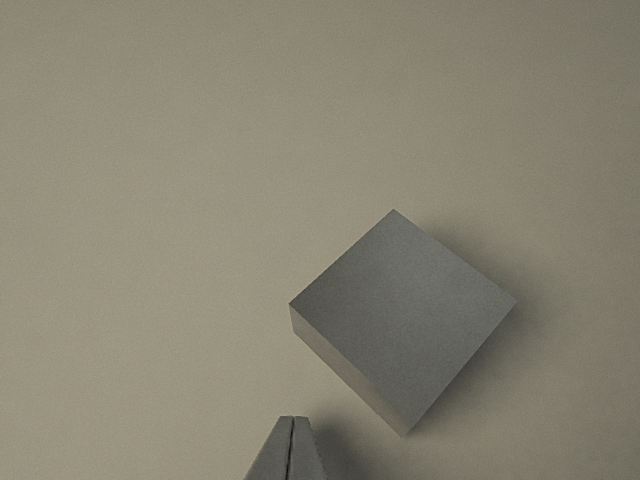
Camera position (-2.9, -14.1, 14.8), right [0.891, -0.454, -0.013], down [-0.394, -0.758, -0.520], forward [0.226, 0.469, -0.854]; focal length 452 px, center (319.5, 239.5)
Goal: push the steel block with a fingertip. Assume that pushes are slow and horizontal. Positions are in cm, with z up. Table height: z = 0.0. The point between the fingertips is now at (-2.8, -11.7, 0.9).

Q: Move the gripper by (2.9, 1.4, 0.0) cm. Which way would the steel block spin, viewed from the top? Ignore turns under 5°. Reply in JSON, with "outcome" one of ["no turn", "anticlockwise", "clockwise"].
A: {"outcome": "clockwise"}

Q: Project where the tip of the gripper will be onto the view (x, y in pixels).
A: (357, 339)
